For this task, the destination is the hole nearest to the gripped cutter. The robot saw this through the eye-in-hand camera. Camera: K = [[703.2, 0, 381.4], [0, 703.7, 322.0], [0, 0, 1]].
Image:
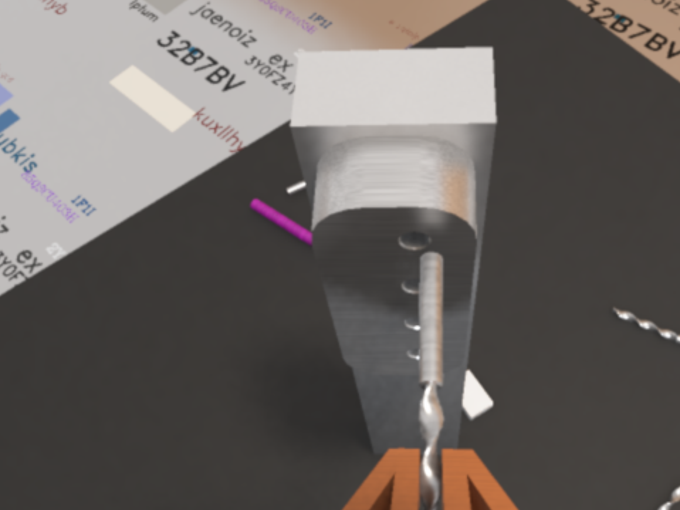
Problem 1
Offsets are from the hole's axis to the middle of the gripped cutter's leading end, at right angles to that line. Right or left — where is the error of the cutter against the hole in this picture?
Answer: Right
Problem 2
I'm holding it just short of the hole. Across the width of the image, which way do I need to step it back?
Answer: To the left.
